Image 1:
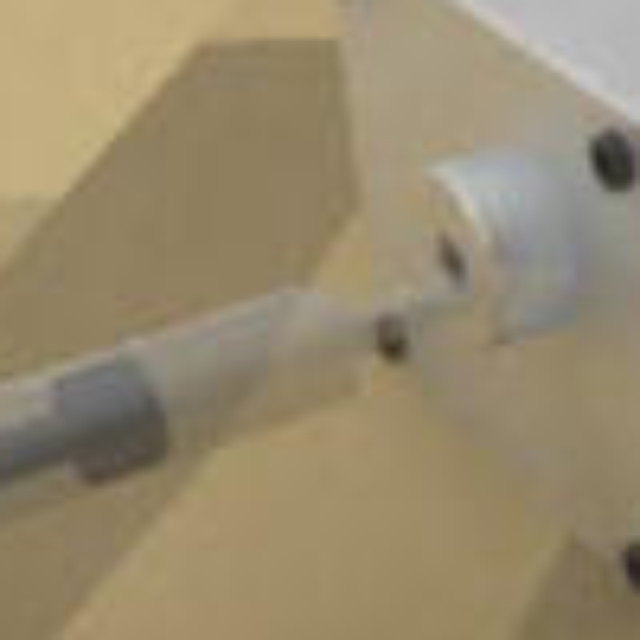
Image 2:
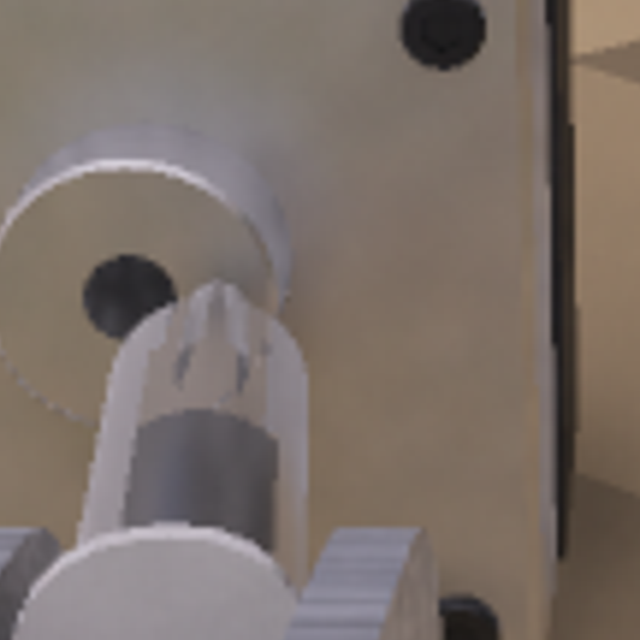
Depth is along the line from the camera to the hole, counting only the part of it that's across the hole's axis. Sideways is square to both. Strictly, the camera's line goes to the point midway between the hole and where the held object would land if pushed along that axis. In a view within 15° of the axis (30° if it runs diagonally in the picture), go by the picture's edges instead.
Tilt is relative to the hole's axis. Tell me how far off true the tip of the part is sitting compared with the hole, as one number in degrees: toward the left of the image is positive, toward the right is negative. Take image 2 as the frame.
4°
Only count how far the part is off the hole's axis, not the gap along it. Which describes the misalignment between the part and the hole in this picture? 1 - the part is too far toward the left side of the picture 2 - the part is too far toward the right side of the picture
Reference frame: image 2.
2
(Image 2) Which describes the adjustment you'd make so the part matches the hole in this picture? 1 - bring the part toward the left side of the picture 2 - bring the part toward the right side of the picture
1
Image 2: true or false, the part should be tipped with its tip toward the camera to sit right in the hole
true
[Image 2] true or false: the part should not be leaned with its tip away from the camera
true
